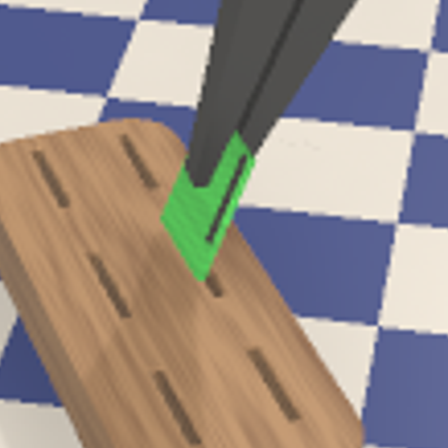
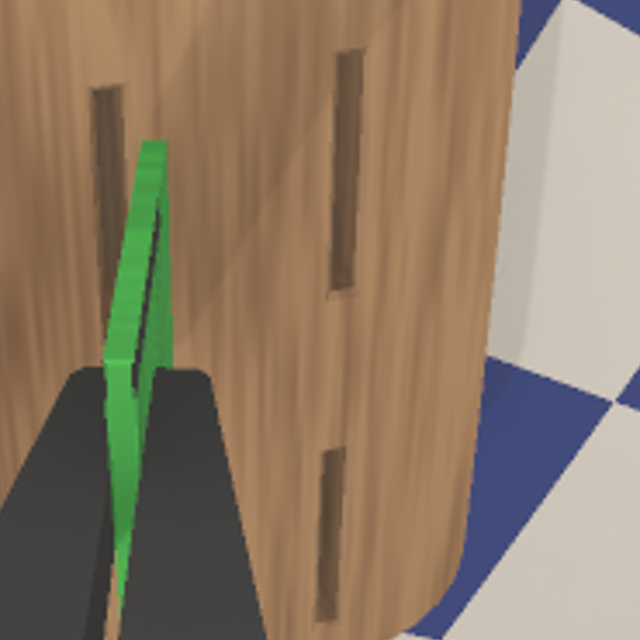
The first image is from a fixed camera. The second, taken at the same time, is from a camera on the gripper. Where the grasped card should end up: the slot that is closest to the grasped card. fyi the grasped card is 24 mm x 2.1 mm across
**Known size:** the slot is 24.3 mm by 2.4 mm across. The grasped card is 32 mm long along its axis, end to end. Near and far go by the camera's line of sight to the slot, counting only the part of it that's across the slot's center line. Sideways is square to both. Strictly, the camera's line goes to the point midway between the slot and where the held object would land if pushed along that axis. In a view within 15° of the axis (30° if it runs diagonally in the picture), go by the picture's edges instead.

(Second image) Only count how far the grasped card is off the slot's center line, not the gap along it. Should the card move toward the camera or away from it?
toward
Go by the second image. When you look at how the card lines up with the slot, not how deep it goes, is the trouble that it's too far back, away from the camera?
Yes
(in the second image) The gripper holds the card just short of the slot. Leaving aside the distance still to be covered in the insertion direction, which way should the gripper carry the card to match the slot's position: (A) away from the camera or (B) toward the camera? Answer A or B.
B
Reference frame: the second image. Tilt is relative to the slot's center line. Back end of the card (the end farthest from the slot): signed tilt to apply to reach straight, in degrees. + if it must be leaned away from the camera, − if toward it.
9°
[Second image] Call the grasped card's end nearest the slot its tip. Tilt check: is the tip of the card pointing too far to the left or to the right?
right
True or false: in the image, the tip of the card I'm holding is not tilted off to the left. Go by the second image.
True
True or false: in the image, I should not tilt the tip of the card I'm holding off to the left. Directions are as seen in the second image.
False
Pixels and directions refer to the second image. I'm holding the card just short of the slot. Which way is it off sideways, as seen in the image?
Right.
